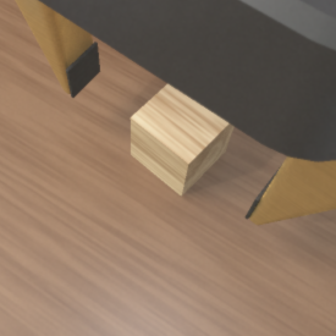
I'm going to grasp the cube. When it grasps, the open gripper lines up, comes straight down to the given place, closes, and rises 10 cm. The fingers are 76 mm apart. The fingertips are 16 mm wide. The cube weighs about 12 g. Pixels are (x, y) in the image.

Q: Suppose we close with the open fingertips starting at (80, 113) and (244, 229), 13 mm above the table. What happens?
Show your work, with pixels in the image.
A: Way in: clear.
The fingers overlap it by 14 mm from their tips.
Width at the pads: 26 mm
Once gripped, the pads press on it head-on.
Weight: about 12 g
Center of mass: (181, 135), 12 mm horizontally from the middle of where it's gripped
The pads can hold that.
Answer: It's held firmly, and lifts cleanly.
